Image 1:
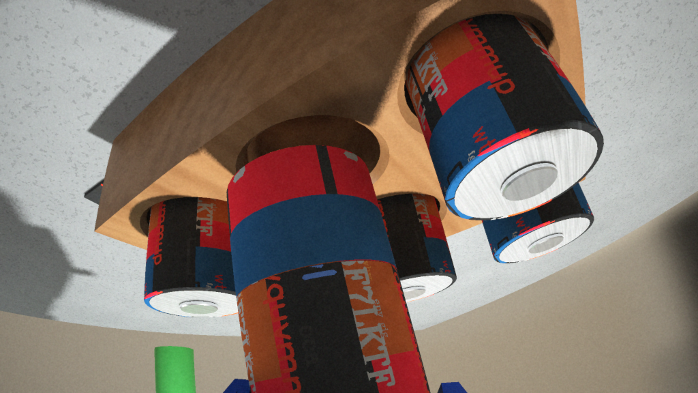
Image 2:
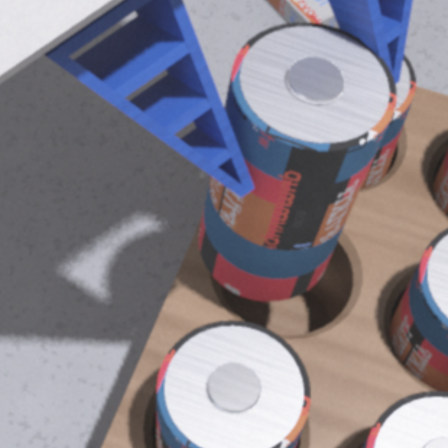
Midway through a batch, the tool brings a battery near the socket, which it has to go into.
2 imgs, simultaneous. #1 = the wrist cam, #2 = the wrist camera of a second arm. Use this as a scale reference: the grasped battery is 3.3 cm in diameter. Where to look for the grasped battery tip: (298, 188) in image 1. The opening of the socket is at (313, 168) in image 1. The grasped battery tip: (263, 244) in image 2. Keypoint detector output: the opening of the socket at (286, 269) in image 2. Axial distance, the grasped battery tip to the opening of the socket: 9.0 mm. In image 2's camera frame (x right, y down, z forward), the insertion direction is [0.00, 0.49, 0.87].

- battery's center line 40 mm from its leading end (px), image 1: (333, 366)
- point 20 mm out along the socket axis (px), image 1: (322, 240)
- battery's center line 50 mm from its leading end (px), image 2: (303, 118)
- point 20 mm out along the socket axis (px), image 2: (295, 229)
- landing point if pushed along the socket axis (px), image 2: (260, 262)
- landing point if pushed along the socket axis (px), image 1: (295, 157)
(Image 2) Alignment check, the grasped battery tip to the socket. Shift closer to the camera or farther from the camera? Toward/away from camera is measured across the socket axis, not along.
closer
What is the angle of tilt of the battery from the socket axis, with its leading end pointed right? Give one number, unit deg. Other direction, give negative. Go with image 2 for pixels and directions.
-4
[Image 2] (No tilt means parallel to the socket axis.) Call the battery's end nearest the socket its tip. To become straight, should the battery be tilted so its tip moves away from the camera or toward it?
It should be tilted so its tip moves away from the camera.
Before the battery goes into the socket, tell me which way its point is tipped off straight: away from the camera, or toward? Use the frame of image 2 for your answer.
Toward
